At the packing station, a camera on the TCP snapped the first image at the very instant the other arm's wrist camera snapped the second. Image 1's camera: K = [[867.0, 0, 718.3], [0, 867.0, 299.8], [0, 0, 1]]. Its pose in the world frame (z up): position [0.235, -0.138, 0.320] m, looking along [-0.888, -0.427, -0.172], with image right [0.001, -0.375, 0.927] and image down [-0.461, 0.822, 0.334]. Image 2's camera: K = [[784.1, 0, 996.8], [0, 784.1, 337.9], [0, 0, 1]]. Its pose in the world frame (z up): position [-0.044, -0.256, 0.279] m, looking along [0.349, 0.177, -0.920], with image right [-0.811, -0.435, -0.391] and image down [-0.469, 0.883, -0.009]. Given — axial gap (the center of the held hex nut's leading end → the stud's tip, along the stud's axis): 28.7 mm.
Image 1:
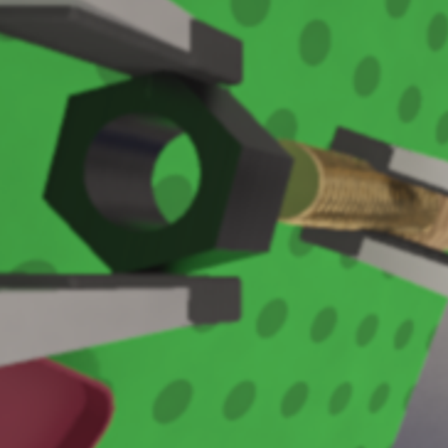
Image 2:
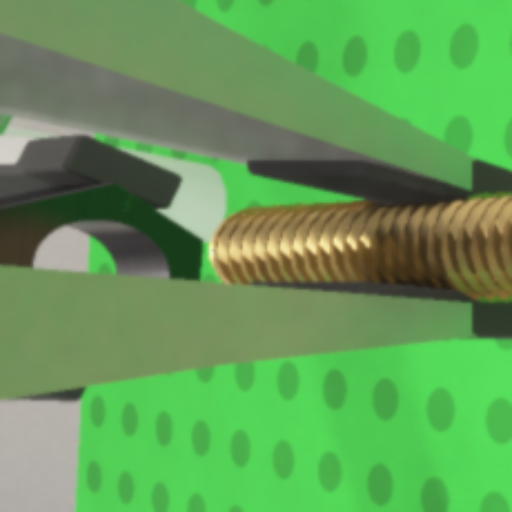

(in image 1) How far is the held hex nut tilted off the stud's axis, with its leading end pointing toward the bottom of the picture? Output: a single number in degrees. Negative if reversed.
0
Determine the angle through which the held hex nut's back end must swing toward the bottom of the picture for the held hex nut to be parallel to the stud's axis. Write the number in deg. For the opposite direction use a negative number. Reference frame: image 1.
0
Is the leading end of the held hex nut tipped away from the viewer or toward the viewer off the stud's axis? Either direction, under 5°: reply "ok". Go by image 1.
ok
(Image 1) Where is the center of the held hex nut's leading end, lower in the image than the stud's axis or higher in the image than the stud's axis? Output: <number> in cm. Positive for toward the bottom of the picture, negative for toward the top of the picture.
+0.28
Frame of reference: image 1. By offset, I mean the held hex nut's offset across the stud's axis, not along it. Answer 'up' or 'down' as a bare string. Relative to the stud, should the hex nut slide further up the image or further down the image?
up
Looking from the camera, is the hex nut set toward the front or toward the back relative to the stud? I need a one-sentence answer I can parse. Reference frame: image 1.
It is set toward the front.
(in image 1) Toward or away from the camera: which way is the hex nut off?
Toward the camera
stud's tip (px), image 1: (281, 180)
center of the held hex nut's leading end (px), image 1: (204, 183)
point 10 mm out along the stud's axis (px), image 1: (251, 174)
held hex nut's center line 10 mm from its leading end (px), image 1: (159, 175)
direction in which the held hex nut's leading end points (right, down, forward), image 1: [0.04, -0.02, 1.00]
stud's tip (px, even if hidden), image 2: (266, 255)
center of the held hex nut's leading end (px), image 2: (105, 270)
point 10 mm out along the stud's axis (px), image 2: (220, 257)
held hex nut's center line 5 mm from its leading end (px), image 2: (85, 270)
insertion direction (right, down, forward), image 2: [0.97, 0.00, -0.24]
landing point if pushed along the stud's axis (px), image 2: (234, 266)
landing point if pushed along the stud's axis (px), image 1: (300, 198)
